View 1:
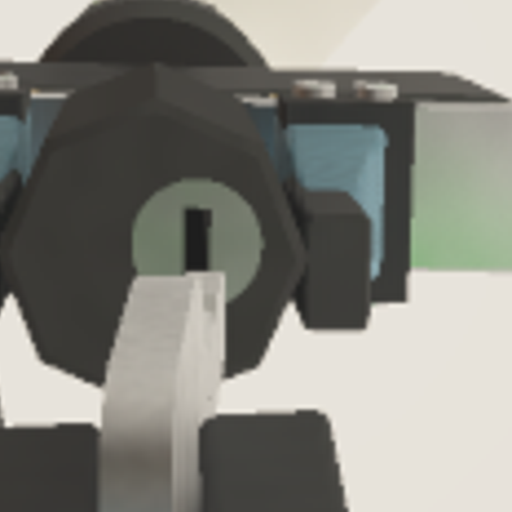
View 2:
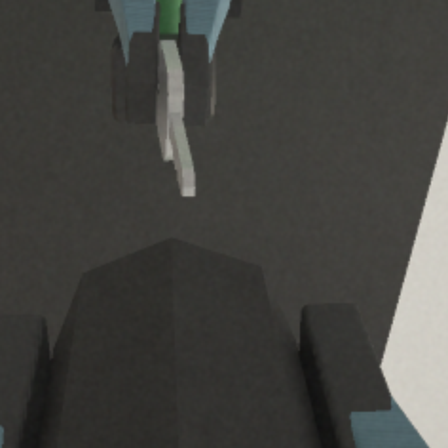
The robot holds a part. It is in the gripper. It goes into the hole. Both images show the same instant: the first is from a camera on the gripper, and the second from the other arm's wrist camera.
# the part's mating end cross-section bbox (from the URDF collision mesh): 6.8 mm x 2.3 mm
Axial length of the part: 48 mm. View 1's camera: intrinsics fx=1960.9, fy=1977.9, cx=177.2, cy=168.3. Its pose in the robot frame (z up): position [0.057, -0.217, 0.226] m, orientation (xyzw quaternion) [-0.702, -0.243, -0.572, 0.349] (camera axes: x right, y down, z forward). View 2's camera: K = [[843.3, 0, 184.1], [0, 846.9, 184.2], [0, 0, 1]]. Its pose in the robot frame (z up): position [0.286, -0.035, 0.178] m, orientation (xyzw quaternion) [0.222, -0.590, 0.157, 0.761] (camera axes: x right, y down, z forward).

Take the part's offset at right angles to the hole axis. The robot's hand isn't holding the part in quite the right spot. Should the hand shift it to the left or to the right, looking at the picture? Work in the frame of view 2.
It should shift it to the right.

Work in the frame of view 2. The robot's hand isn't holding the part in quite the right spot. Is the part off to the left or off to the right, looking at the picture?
It's off to the left.

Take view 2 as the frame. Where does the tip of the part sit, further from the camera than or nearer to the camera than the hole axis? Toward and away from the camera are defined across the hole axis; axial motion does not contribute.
Further

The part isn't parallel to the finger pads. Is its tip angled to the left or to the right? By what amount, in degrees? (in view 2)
6 degrees right

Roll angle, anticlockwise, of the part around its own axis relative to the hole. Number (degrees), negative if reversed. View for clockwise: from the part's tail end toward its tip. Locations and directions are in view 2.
4

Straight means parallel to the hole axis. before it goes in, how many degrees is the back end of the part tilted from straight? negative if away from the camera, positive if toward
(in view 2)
+10°

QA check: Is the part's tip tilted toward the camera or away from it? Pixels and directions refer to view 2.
The tip is tilted 10° away from the camera.

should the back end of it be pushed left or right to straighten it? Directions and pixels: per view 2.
right

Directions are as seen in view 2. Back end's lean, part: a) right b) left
b
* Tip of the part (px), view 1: (208, 293)
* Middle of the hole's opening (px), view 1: (196, 244)
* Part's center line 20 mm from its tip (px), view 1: (187, 407)
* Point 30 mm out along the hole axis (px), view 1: (204, 301)
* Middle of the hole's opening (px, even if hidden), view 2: (208, 345)
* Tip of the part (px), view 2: (188, 191)
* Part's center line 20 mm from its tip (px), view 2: (177, 137)
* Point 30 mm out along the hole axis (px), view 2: (197, 233)
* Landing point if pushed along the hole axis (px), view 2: (203, 379)
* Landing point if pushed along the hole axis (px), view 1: (191, 188)
